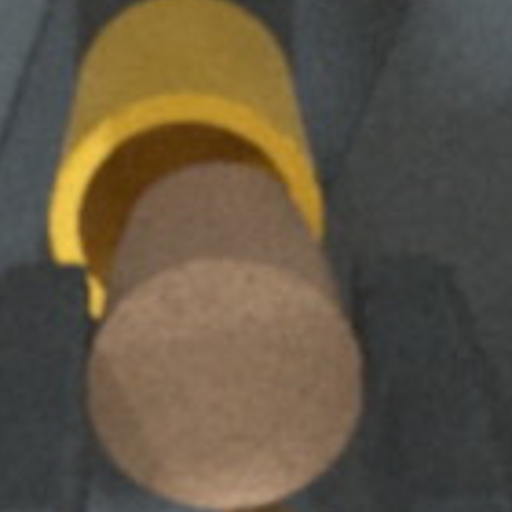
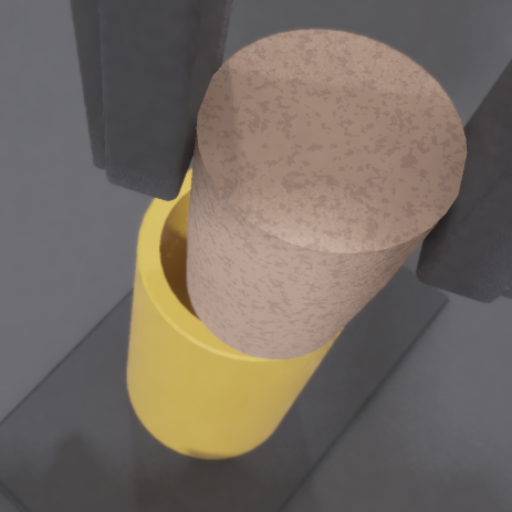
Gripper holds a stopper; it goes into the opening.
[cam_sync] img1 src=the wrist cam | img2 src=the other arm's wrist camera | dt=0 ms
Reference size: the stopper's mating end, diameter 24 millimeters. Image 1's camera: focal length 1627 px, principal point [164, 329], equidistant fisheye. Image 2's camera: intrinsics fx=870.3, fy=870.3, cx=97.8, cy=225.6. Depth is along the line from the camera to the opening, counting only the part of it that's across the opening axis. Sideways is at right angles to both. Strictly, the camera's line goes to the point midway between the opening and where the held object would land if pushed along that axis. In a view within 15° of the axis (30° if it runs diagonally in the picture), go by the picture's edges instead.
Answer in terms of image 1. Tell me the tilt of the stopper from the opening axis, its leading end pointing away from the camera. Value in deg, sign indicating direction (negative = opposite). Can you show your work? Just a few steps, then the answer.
If it were straight, the stopper would be seen about 21° from end-on
It's seen about 21° from end-on
Its rear end leans 21 - 21 = 0°
=> 0
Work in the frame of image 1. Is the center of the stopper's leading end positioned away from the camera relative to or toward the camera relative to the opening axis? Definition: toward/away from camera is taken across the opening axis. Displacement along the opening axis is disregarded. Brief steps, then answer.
Image 1: leading end at [217, 254], opening at [186, 226]
Image 2: leading end at [269, 281], opening at [251, 251]
Let g be the gap along the axis, d the offset away from image 1's camera, and s the offset to the right in image 1
s ≈ 3.2 mm
In image 1 it looks 3.2 mm out along the axis: 0.34 g + 0.94 d - 0.02 s = 3.2
In image 2 it looks -2.8 mm out along the axis: 0.47 g - 0.88 d + 0.02 s = -2.8
Solving: g = 0.2 mm, d = 3.4 mm
=> Away
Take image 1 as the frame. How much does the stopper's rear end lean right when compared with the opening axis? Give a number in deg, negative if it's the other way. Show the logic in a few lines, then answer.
Leading end at [217, 254]
30 mm back along its center line: [224, 370]
If it were straight, that would be at [224, 370]
The difference has a component of 0.0 px left
At about 10.67 px/mm, that's 0.0 / 10.67 = 0.0 mm
Its rear end leans asin(0.0 / 30) = 0° that way
=> 0
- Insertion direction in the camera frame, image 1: [0.01, -0.40, 0.91]
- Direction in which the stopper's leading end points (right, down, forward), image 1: [0.01, -0.40, 0.91]
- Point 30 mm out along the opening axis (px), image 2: [297, 120]
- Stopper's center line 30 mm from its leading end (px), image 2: [321, 155]
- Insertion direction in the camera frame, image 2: [0.00, 0.47, 0.88]
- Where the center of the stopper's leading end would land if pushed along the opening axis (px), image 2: [269, 281]
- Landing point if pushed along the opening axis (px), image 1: [217, 254]
